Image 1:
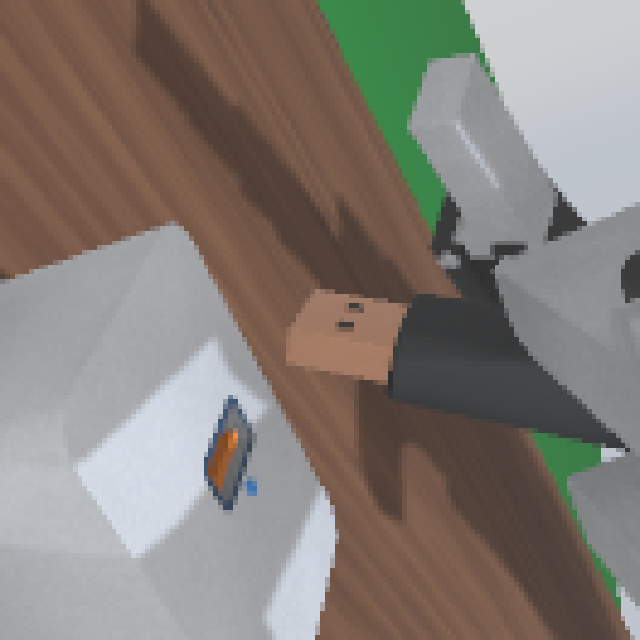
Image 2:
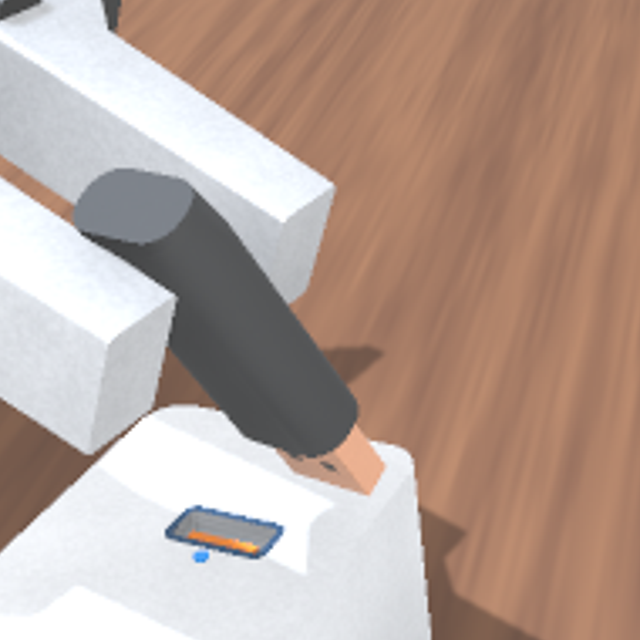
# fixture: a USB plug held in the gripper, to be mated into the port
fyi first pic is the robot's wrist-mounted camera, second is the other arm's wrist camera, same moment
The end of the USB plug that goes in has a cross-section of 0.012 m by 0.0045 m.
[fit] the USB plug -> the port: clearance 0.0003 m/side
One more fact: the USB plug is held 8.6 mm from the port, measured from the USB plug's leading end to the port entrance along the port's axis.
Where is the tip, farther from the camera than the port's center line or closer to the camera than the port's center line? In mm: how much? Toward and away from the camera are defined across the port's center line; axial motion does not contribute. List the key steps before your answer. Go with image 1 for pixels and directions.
Image 1: tip at (300, 324), port at (229, 452)
Image 2: tip at (339, 469), port at (224, 531)
Let g be the gap along the axis, d the offset away from image 1's camera, and s the offset downward in image 1
s ≈ -12.5 mm
In image 1 it looks 11.4 mm out along the axis: 0.9 g + 0.43 d + 0.02 s = 11.4
In image 2 it looks 4.6 mm out along the axis: 0.81 g - 0.55 d - 0.21 s = 4.6
Solving: g = 8.6 mm, d = 9.1 mm
Answer: farther, 9.1 mm
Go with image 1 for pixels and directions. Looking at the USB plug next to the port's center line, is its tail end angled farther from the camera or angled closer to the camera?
farther
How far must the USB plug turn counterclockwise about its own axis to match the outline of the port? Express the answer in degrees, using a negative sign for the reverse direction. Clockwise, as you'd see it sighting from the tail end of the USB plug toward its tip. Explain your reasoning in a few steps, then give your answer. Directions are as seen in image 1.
Across its tip, its midline runs from (298, 341) to (302, 307)
Matched to the port, that would run from (299, 339) to (301, 308)
So it's rolled about 9° clockwise
Answer: 9
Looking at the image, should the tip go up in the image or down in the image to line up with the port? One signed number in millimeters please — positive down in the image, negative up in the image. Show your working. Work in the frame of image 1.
Tip at (300, 324), port at (229, 452)
Gap along the axis ≈ 8.6 mm
Pushed straight in, it lands at (235, 342)
Its miss has a component of 105.4 px up in the image
Scale that way ≈ 8.44 px/mm
Offset = 105.4 / 8.44 = 12.5 mm
Answer: 12.5
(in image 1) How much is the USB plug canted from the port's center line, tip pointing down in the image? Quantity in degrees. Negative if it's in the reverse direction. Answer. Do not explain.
-26
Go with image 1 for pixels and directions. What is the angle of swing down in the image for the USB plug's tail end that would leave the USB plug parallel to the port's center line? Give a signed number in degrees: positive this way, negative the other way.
-26
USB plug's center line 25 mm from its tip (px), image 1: (519, 367)
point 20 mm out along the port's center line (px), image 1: (397, 415)
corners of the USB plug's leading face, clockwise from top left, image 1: (315, 287), (311, 320), (284, 363), (287, 328)
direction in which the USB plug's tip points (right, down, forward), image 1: [-0.92, -0.22, 0.31]
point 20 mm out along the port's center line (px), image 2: (201, 396)
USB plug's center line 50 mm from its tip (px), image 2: (139, 214)
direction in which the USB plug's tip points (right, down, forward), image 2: [0.35, 0.61, 0.71]
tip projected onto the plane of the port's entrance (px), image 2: (347, 526)
